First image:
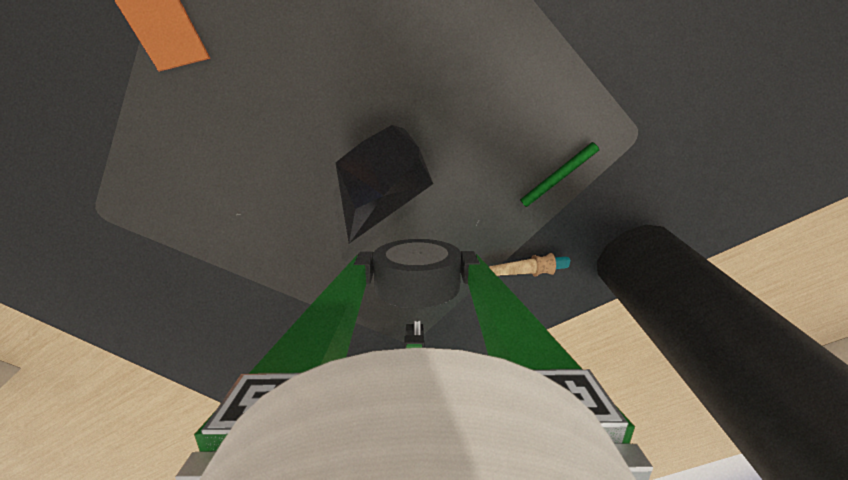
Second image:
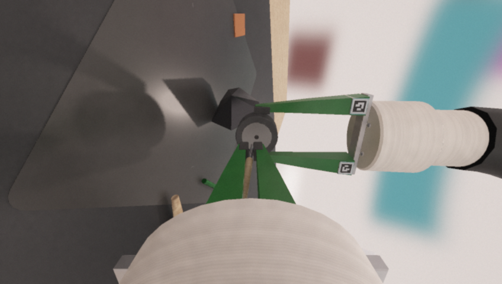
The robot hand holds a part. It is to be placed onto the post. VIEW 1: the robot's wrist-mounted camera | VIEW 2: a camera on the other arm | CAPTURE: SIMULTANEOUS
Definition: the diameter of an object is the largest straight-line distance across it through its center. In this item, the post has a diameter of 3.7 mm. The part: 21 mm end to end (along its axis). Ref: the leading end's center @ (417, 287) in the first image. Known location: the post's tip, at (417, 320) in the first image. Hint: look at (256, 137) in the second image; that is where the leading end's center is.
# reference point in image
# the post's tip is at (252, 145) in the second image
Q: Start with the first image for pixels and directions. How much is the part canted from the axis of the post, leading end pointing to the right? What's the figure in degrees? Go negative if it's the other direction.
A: +1
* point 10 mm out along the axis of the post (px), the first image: (417, 306)
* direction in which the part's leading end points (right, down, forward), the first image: [0.01, 0.95, 0.32]
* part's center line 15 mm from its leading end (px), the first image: (417, 263)
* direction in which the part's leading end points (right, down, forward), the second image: [-0.07, 0.38, -0.92]
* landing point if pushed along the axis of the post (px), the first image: (417, 322)
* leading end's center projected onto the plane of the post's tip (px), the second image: (255, 145)
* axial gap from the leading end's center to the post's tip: 24.5 mm
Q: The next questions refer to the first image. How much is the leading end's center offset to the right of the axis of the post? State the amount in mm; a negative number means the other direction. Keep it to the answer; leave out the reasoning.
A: +0.2
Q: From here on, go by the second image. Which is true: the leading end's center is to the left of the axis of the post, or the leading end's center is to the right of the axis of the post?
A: right
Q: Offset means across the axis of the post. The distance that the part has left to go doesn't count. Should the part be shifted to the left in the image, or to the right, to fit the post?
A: It should be shifted to the left.
